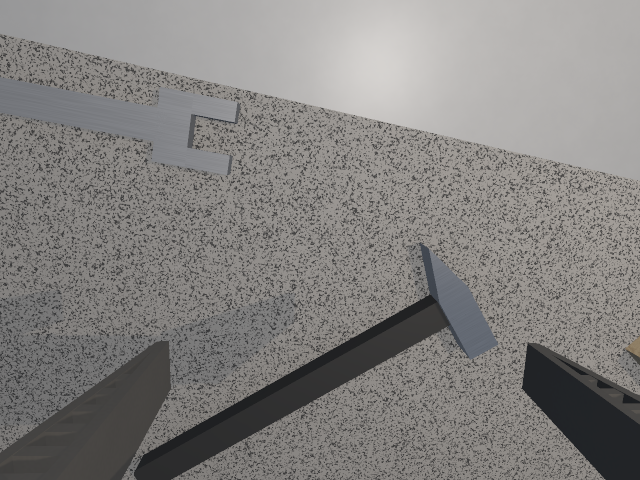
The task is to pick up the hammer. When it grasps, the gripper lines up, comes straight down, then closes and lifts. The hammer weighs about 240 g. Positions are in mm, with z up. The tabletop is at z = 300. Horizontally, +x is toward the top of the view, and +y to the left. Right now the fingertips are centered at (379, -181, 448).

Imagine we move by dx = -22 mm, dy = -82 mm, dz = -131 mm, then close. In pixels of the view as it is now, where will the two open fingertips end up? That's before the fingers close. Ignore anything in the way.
(368, 295) and (537, 296)

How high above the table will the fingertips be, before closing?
17 mm

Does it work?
Yes

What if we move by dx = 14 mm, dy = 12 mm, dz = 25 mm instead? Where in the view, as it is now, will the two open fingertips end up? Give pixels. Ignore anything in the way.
(80, 360) and (534, 362)

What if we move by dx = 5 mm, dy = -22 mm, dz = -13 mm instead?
(247, 332) and (567, 334)
